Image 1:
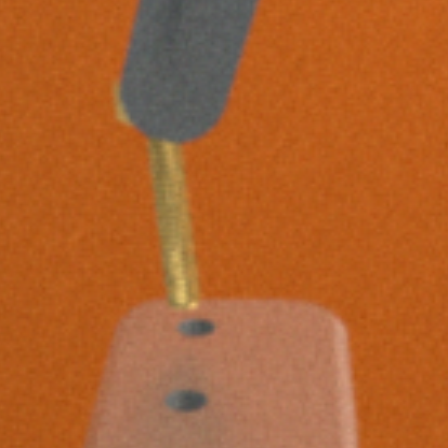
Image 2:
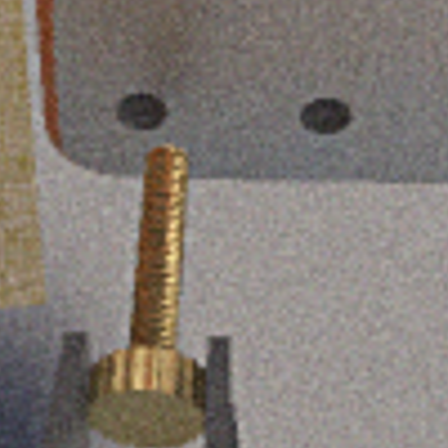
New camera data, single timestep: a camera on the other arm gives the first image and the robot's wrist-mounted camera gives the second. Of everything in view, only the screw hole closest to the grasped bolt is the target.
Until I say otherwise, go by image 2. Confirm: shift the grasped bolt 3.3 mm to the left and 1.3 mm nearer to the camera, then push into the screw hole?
Not yet. Tilt the grasped bolt's rear end 6° nearer to the camera, pivoting on its tip. Then make that move, and push it straight in.
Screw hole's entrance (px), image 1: [196, 327]
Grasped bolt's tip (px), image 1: [184, 302]
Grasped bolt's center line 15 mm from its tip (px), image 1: [172, 207]
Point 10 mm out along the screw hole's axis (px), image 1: [195, 267]
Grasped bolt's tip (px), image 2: [167, 158]
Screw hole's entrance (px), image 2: [141, 111]
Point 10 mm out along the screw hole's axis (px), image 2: [136, 174]
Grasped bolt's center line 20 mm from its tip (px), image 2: [155, 305]
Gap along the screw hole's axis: 5.9 mm
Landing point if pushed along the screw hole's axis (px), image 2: [170, 122]
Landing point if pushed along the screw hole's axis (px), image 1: [185, 337]

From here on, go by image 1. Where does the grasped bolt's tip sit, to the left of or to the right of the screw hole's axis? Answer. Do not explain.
Left
